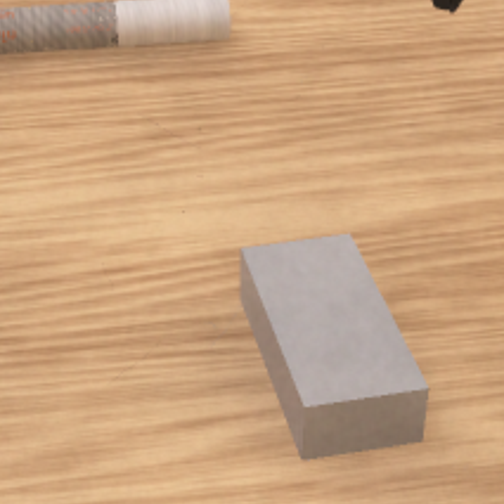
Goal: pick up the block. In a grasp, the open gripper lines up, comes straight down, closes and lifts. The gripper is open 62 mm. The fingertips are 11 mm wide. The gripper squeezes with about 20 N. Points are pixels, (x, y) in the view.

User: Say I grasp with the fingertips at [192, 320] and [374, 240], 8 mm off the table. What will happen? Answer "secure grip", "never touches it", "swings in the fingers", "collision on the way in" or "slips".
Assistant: secure grip
